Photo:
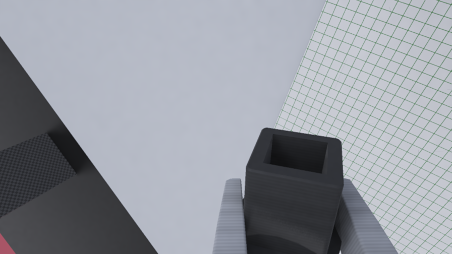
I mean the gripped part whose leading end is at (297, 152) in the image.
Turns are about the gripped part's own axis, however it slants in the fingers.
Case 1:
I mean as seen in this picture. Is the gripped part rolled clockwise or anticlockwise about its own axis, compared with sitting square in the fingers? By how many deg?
19° clockwise

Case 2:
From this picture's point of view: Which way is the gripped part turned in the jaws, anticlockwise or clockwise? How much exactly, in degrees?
19° clockwise

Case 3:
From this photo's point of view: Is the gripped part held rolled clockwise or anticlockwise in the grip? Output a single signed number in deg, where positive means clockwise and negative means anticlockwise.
19

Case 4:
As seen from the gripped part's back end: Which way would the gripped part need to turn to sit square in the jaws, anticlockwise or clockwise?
clockwise
